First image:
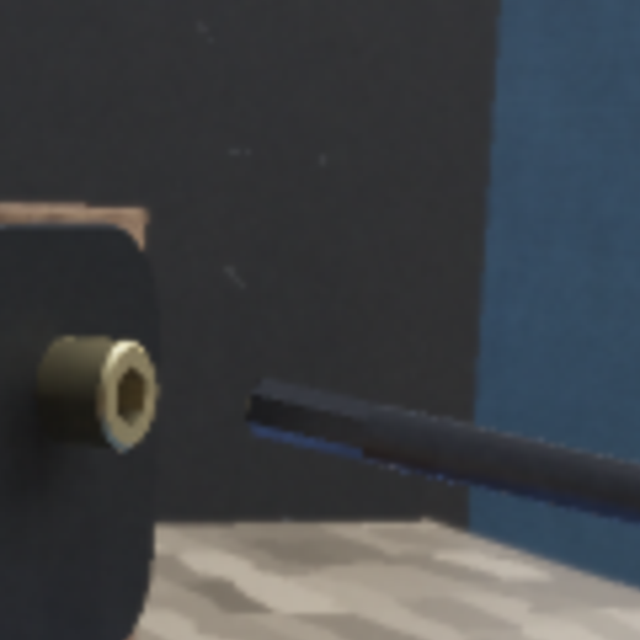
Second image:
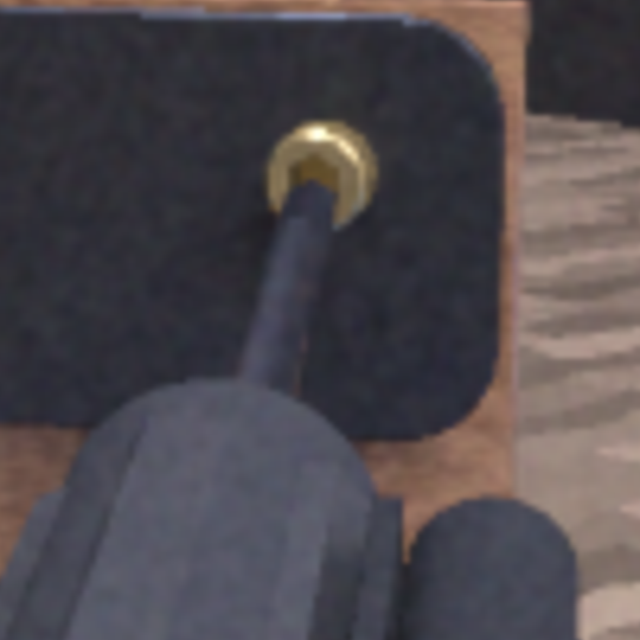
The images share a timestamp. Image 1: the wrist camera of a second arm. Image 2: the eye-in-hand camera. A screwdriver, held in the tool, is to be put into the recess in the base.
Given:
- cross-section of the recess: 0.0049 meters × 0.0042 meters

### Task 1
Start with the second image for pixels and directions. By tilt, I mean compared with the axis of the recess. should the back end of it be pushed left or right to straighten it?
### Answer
left
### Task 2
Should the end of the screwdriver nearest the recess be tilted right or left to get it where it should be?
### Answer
right
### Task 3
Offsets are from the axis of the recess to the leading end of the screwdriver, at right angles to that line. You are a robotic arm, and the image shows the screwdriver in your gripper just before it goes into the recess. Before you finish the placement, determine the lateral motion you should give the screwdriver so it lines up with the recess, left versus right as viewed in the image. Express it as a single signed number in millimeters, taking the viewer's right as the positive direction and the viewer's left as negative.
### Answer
-2 mm
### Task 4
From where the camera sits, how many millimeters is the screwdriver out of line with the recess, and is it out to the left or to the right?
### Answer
2 mm, to the right
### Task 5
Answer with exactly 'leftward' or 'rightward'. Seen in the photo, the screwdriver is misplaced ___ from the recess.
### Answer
rightward
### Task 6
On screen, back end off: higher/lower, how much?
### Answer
Lower, 8°
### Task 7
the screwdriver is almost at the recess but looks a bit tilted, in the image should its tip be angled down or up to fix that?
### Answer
its tip should be angled down.
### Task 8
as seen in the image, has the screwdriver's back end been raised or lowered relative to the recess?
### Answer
it's been lowered.
